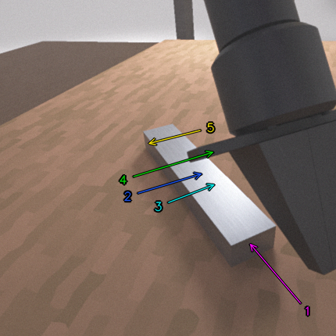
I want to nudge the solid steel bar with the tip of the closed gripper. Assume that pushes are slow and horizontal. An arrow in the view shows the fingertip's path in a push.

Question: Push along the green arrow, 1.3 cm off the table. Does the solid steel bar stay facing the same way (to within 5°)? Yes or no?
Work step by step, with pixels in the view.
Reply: The push goes from (133, 176) to (212, 152).
In the view, it goes mostly right.
The center of mass is at (194, 176).
The push's line passes above the center of mass.
Pushing right, above the center of mass, turns it clockwise.
Answer: No
